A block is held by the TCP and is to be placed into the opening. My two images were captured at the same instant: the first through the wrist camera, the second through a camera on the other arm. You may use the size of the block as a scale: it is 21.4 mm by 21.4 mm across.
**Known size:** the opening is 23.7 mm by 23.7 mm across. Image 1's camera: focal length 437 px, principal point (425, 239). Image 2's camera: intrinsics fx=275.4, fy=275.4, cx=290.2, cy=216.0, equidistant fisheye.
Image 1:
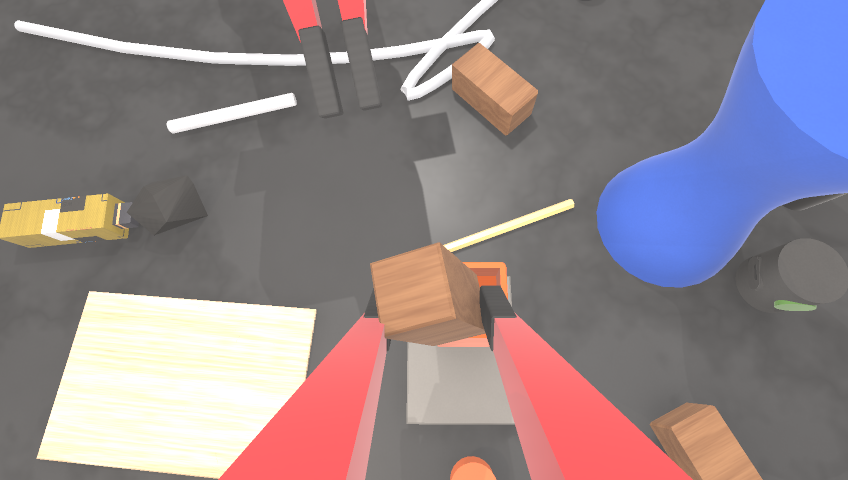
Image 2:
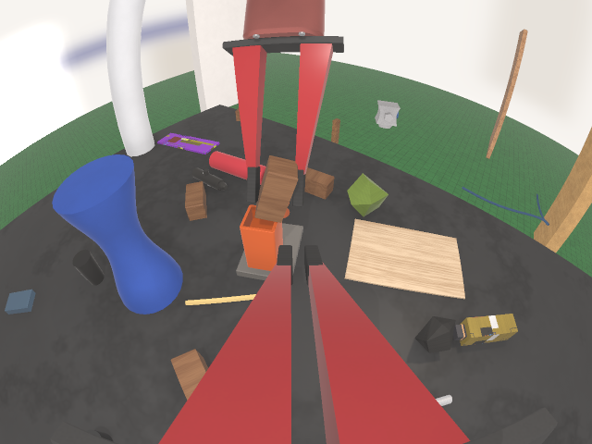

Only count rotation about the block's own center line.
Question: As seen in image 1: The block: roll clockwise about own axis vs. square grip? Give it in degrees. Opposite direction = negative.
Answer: -12
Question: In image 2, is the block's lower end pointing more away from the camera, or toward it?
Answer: away
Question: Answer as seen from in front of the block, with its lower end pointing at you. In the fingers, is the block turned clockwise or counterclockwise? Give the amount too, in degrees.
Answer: clockwise, 12°
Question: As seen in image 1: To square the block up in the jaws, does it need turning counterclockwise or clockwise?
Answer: clockwise
